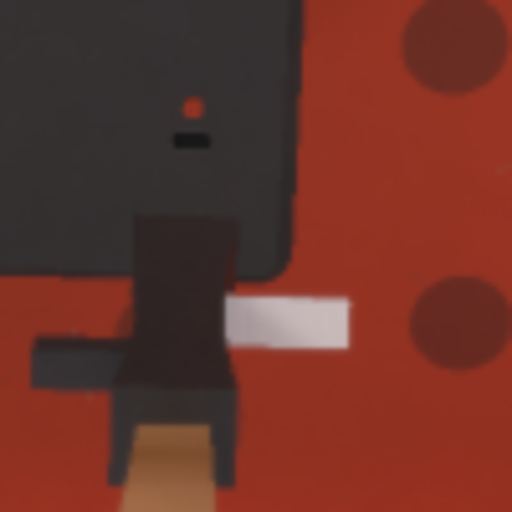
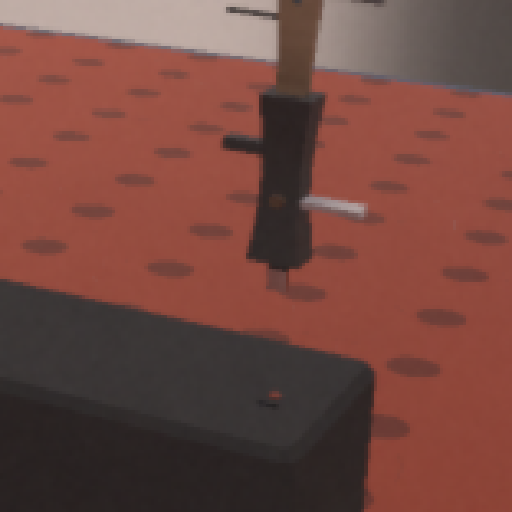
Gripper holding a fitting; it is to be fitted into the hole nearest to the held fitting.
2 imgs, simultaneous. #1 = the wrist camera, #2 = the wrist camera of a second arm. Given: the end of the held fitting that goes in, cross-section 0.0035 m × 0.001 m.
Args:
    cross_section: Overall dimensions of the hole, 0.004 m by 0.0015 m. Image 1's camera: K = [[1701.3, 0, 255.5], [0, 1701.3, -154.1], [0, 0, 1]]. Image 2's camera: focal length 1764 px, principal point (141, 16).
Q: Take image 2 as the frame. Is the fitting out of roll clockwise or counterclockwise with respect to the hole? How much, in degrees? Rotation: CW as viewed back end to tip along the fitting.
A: Unclear from this view: somewhere between 22° clockwise and 13° counterclockwise. A closer look or another angle would help.
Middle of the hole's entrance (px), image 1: (191, 141)
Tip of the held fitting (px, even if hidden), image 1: (186, 228)
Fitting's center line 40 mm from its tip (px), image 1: (169, 498)
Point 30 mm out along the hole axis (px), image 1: (183, 283)
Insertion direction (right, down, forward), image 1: [-0.01, -0.22, 0.98]
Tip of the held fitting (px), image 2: (276, 290)
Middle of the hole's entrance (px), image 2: (267, 404)
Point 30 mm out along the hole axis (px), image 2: (281, 230)
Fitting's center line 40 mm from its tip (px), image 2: (296, 50)
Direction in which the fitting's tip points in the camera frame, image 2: [-0.06, 0.98, 0.19]
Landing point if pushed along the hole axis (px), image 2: (267, 404)
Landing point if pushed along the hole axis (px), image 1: (191, 141)
